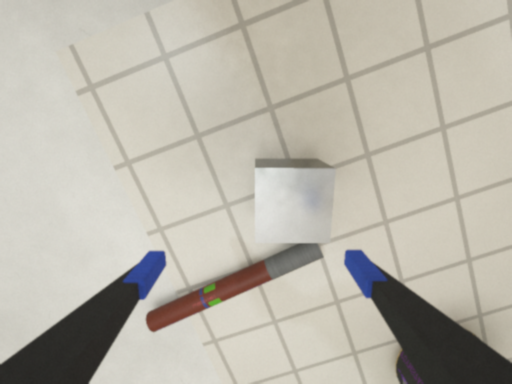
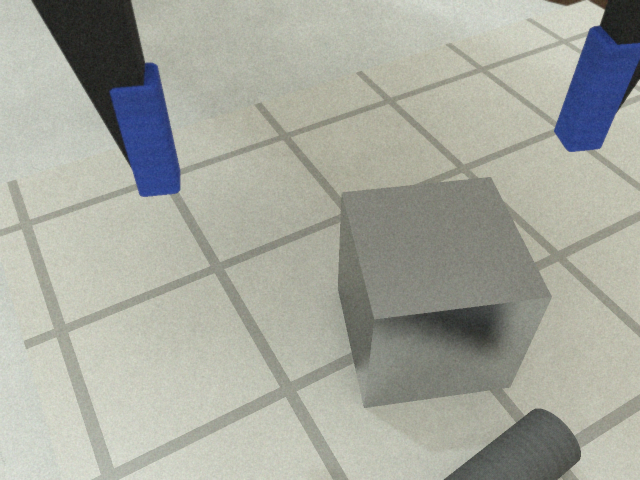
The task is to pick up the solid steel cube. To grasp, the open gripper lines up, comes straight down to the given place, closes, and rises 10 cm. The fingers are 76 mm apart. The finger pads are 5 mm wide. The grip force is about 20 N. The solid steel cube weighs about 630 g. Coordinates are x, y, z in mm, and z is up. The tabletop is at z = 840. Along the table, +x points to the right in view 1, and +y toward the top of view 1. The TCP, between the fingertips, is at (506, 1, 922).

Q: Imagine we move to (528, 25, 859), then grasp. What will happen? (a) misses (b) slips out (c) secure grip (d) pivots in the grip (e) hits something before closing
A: c

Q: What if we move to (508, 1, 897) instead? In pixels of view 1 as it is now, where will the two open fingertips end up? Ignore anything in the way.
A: (184, 235) and (331, 234)

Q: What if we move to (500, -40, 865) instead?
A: (188, 272) and (302, 272)

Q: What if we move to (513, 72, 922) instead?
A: (169, 79) and (377, 78)

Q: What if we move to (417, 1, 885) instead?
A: (27, 227) and (163, 226)

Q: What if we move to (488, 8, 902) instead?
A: (141, 225) and (296, 224)

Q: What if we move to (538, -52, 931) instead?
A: (241, 376) and (413, 375)

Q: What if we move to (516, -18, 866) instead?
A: (211, 242) and (329, 242)

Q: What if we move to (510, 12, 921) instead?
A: (175, 233) and (355, 232)
